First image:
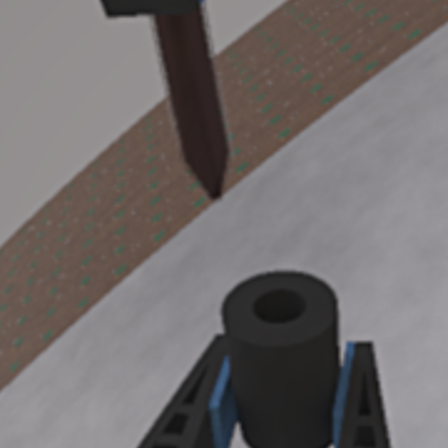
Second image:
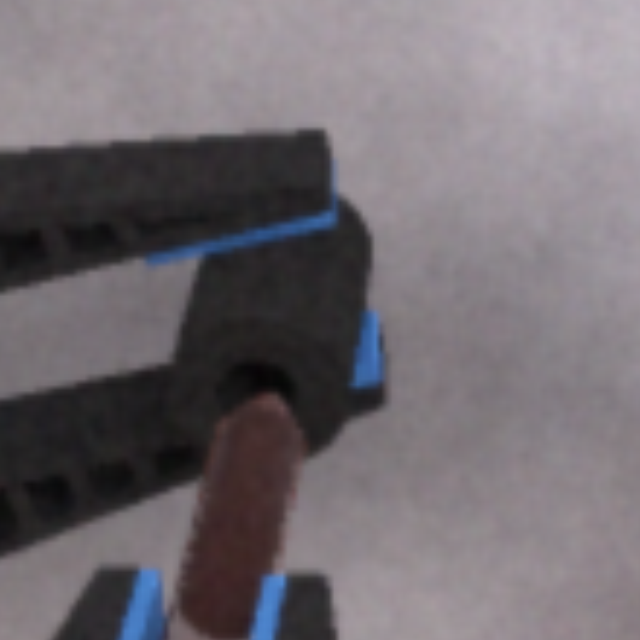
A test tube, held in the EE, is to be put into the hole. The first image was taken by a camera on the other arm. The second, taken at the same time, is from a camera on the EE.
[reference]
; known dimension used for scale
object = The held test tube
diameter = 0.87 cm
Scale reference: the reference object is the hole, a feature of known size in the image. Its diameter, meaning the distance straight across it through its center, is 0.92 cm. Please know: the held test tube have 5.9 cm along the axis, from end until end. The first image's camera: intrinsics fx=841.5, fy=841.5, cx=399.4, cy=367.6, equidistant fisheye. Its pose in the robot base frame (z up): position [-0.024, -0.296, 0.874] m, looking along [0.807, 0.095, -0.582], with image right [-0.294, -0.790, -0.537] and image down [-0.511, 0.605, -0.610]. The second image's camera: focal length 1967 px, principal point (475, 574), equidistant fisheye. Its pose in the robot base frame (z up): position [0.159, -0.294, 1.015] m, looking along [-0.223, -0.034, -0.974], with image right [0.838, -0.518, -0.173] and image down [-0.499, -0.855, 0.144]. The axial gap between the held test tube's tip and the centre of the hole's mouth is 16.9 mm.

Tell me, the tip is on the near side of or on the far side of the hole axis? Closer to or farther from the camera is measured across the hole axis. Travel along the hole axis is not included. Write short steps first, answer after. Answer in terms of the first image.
The first image: tip at (216, 199), hole at (279, 306)
The second image: tip at (269, 402), hole at (257, 395)
Let g be the gap along the axis, d the offset away from the first image's camera, and s the offset to the right in the first image
s ≈ -8.6 mm
In the first image it looks 18.6 mm out along the axis: 0.77 g + 0.64 d + 0.02 s = 18.6
In the second image it looks 0.4 mm out along the axis: 0.61 g - 0.52 d + 0.6 s = 0.4
Solving: g = 16.8 mm, d = 9.1 mm
Final answer: far side
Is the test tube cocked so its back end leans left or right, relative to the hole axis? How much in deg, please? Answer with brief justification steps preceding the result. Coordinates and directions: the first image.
Tip at (216, 199)
30 mm back along its center line: (181, 30)
If it were straight, that would be at (197, 31)
The difference has a component of 16.7 px left
At about 6.74 px/mm, that's 16.7 / 6.74 = 2.5 mm
Its back end leans asin(2.5 / 30) = 5° that way, so its tip points right
Final answer: 5 degrees left
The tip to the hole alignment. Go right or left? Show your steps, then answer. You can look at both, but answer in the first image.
Tip at (216, 199), hole at (279, 306)
Gap along the axis ≈ 16.9 mm
Pushed straight in, it lands at (226, 279)
Its miss has a component of 49.1 px left
Scale that way ≈ 5.73 px/mm
Offset = 49.1 / 5.73 = 8.6 mm
Final answer: right
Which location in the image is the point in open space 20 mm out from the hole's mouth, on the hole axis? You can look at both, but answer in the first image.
(270, 207)
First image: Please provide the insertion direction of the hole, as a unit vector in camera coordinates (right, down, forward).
[-0.02, 0.72, 0.70]
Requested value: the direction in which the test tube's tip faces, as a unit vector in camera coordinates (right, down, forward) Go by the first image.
[0.07, 0.74, 0.67]
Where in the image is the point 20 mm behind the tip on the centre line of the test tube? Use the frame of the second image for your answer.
(242, 518)
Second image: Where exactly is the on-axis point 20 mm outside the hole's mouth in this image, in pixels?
(232, 513)
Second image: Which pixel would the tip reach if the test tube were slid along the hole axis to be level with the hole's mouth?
(290, 305)
